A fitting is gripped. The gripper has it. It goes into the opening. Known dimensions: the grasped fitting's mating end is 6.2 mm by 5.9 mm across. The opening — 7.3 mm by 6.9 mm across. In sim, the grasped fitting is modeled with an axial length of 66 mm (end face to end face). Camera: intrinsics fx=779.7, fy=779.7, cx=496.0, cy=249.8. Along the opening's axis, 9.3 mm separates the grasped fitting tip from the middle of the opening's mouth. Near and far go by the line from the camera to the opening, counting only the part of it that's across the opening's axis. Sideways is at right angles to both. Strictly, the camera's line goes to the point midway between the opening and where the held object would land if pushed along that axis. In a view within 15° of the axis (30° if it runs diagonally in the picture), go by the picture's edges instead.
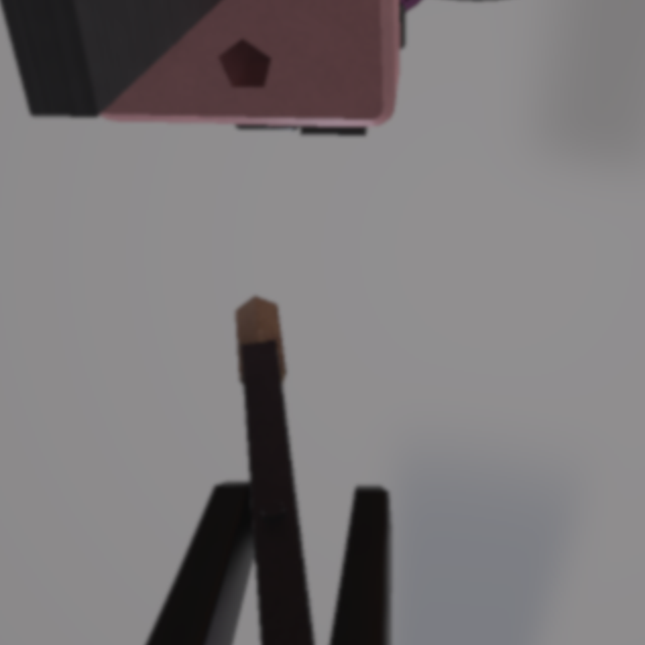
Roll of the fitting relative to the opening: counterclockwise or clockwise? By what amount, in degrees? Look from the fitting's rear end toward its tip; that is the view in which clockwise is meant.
Counterclockwise, 1 degree

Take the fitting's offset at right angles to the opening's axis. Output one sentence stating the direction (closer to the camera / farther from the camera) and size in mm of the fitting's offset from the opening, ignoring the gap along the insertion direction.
The fitting is 31 mm farther from the camera.

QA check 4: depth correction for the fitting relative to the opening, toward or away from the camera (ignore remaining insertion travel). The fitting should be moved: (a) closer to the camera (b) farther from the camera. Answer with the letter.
a

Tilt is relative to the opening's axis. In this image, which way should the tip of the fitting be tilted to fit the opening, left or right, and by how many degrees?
Right, 14 degrees
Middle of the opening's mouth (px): (245, 65)
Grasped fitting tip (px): (257, 311)
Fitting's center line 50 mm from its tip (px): (286, 615)
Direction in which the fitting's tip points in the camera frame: [-0.30, -0.55, 0.78]
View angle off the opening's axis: 21 degrees
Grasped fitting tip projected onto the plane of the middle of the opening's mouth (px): (268, 278)
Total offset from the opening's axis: 35 mm
